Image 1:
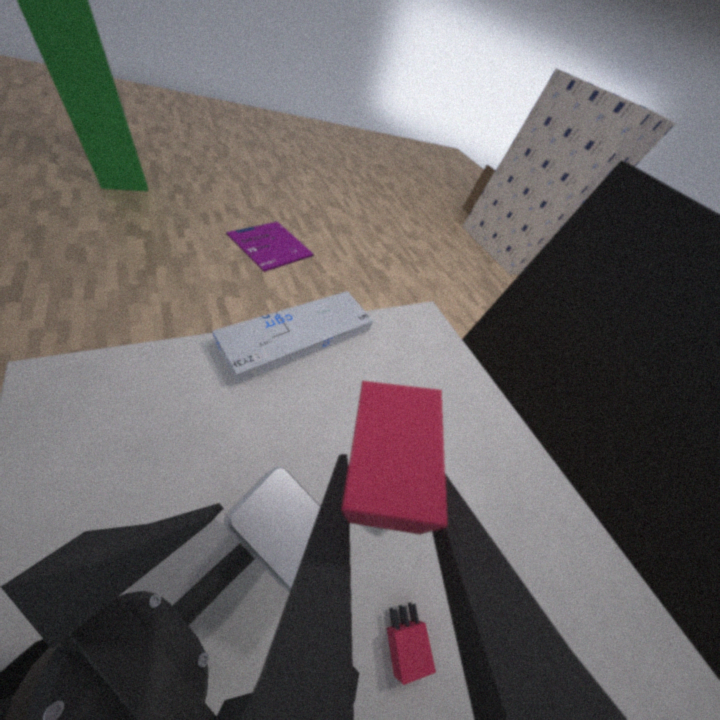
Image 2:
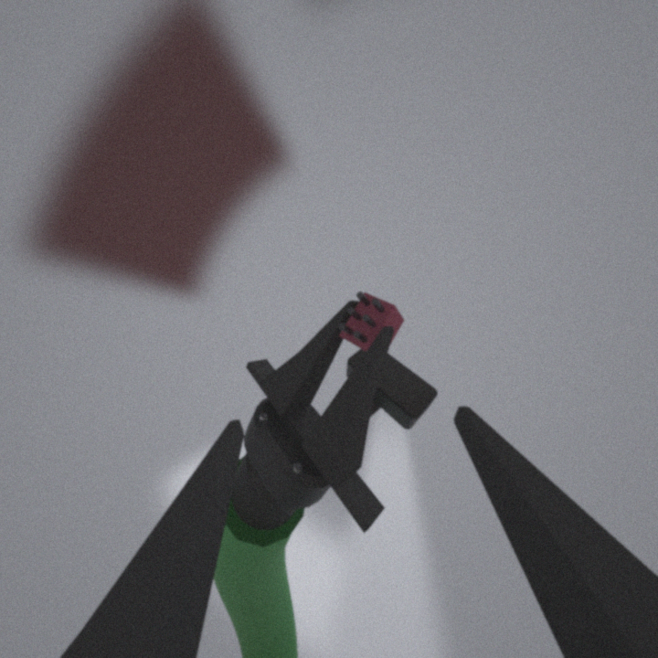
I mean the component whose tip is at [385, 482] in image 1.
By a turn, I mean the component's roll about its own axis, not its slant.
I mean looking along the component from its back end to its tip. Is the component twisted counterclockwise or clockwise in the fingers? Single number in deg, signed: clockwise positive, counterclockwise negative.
11
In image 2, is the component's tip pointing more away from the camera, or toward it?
toward
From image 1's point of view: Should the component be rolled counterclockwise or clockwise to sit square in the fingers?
counterclockwise
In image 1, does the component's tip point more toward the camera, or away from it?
away
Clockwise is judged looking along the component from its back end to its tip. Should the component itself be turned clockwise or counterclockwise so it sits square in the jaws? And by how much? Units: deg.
11° counterclockwise
